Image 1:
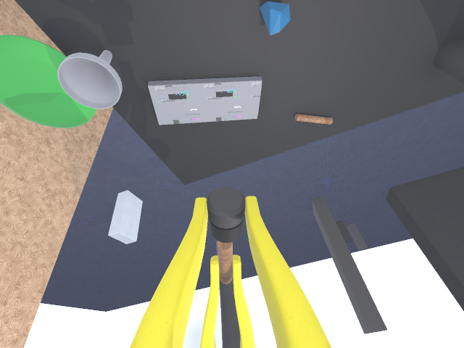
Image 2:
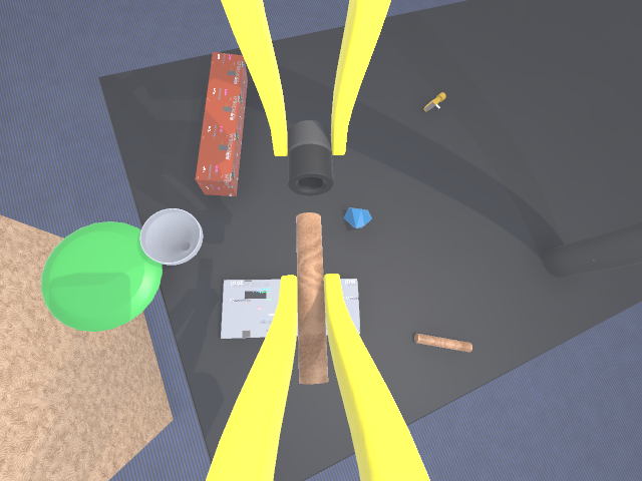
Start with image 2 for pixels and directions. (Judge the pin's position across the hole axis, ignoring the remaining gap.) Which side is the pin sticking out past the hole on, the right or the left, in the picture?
left

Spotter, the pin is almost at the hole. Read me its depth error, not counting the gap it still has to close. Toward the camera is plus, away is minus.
+1.5 mm

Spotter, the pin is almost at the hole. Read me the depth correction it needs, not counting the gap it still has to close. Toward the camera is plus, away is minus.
-1.5 mm

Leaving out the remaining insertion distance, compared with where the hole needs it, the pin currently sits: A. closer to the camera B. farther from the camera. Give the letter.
A
